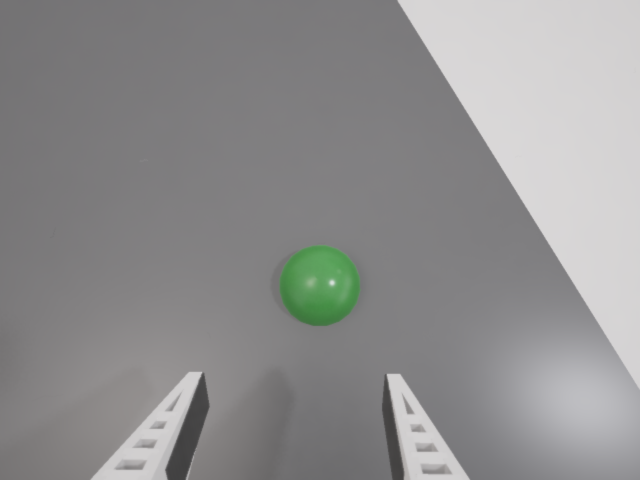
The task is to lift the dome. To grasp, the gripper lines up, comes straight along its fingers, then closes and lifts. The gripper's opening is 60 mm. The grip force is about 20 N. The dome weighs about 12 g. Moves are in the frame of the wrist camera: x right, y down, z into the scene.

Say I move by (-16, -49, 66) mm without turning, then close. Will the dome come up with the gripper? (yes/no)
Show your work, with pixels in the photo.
Open fingertips: (211, 244) and (330, 245)
Their height above the table: 16 mm
Way in: a finger hits the dome at (330, 272).
Answer: no

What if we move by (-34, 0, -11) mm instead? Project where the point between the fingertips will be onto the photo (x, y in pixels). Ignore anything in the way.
(185, 403)

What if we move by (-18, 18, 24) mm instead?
(253, 413)

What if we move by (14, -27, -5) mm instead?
(335, 313)

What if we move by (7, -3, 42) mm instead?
(316, 348)

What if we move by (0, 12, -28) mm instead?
(288, 472)

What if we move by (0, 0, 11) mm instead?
(295, 379)
